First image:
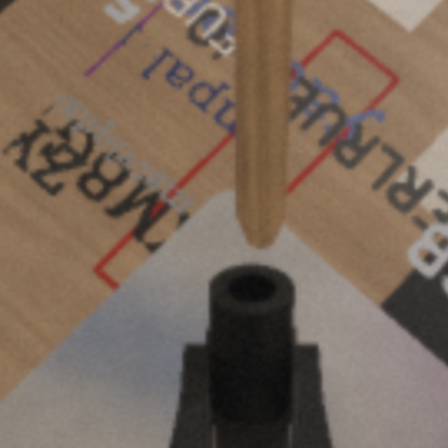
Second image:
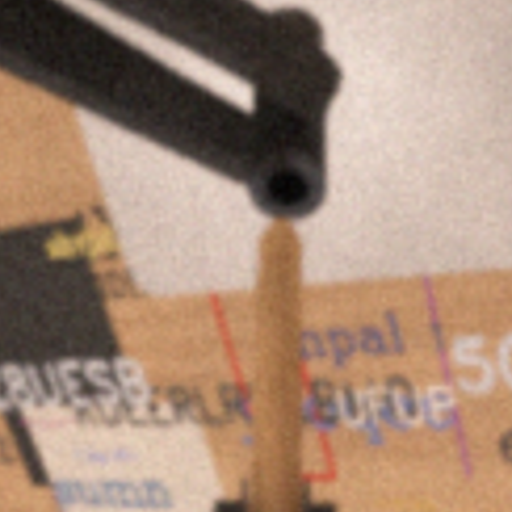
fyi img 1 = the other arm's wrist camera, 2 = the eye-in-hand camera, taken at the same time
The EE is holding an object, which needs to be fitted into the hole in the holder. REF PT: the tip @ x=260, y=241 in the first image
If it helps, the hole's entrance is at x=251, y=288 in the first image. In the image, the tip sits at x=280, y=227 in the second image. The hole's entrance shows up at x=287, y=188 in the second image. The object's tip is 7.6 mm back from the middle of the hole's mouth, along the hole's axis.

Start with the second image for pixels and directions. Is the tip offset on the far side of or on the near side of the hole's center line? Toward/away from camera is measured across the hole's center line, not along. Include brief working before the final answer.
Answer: The second image: tip at x=280, y=227, hole at x=287, y=188
The first image: tip at x=260, y=241, hole at x=251, y=288
Let g be the gap along the axis, d the offset away from the second image's camera, and s the offset to the right in the second image
s ≈ -0.9 mm
In the second image it looks 5.3 mm out along the axis: 0.61 g + 0.8 d = 5.3
In the first image it looks 1.1 mm across the axis (right is positive): 0.92 d - 0.39 s = 1.1
Solving: g = 7.6 mm, d = 0.8 mm
=> Far side
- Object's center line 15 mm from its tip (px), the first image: x=262, y=129
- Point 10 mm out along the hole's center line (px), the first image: x=252, y=222
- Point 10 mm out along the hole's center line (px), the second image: x=287, y=234
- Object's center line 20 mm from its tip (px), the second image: x=278, y=328
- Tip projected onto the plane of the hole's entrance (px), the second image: x=281, y=193
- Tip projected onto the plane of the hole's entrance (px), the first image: x=260, y=290
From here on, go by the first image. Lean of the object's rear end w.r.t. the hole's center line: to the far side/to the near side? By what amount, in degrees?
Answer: 0°
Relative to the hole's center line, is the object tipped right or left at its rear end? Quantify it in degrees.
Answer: 0°
